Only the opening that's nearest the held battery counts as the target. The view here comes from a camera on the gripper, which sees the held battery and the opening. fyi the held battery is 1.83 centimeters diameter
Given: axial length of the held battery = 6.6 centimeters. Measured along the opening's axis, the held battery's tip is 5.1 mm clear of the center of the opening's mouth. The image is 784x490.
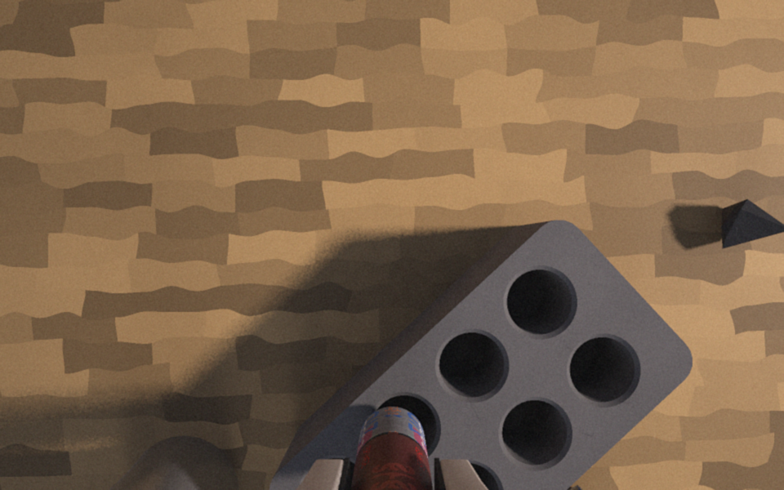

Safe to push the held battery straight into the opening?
No. Move the held battery 3.6 mm right and 1.0 mm to the near side. Then slide it straight in.
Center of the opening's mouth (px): [404, 429]
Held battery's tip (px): [391, 438]
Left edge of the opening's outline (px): [371, 430]
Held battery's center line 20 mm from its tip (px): [391, 465]
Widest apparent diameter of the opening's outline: 66 px
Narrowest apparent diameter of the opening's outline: 65 px
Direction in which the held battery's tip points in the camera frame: [0.00, 0.00, 1.00]
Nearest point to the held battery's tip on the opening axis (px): [404, 434]
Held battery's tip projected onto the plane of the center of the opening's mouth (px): [391, 432]
